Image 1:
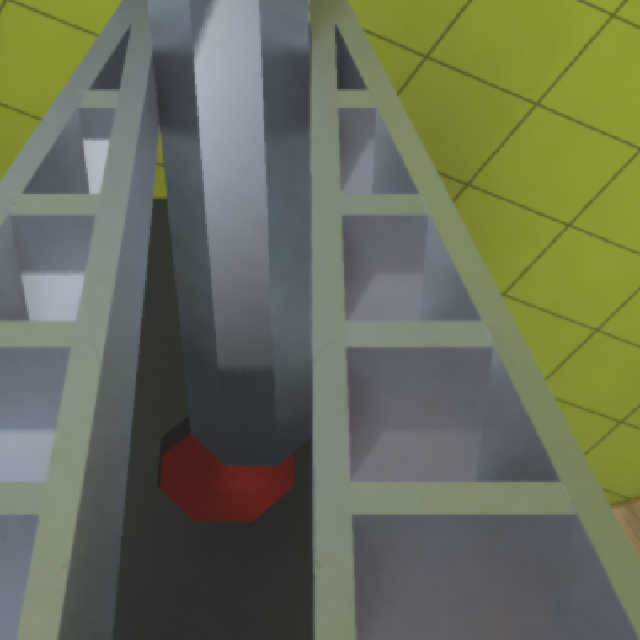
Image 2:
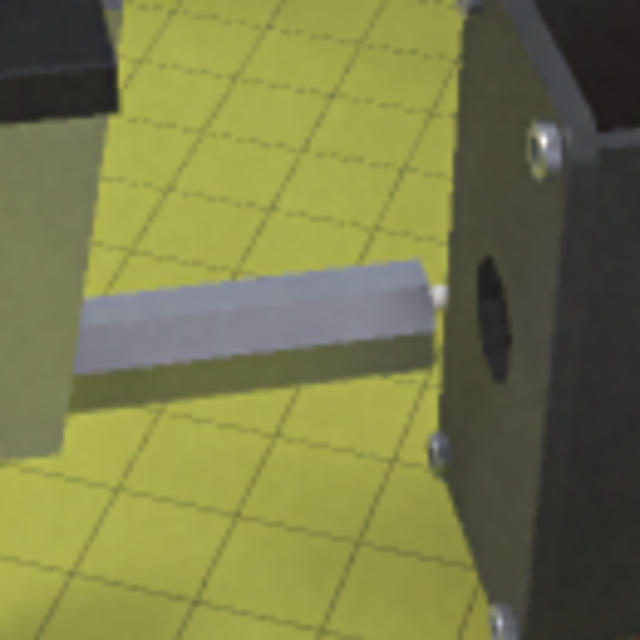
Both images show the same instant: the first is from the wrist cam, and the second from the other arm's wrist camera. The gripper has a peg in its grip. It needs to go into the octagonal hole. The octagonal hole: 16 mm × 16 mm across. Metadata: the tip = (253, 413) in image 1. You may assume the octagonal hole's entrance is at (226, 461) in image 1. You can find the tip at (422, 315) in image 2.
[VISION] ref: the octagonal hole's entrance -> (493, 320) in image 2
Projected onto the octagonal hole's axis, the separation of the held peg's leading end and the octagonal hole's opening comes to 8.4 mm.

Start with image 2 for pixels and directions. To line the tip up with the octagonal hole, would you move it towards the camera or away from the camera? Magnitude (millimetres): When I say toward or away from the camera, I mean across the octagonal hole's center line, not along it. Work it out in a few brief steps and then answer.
Image 2: tip at (422, 315), octagonal hole at (493, 320)
Image 1: tip at (253, 413), octagonal hole at (226, 461)
Let g be the gap along the axis, d the offset away from image 2's camera, and s the offset downward in image 2
s ≈ -1.7 mm
In image 2 it looks 8.9 mm out along the axis: 0.97 g + 0.24 d = 8.9
In image 1 it looks 3.4 mm across the axis (right is positive): 0.83 d - 0.55 s = 3.4
Solving: g = 8.4 mm, d = 3.0 mm
=> 3.0 mm towards
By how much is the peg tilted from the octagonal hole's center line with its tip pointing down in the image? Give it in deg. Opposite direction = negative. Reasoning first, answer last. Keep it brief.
Tip at (422, 315)
30 mm back along its center line: (192, 343)
If it were straight, that would be at (191, 342)
The difference has a component of 1.0 px down in the image
At about 7.91 px/mm, that's 1.0 / 7.91 = 0.1 mm
Its tail end leans asin(0.1 / 30) = 0° that way
=> 0
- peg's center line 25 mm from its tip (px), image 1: (245, 266)
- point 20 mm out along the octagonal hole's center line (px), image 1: (219, 353)
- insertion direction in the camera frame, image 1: [0.01, 0.77, 0.64]
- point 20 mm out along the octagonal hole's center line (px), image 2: (340, 338)
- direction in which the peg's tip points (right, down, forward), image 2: [0.98, -0.12, 0.16]
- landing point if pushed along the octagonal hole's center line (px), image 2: (486, 307)
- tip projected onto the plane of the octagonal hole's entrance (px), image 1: (255, 456)
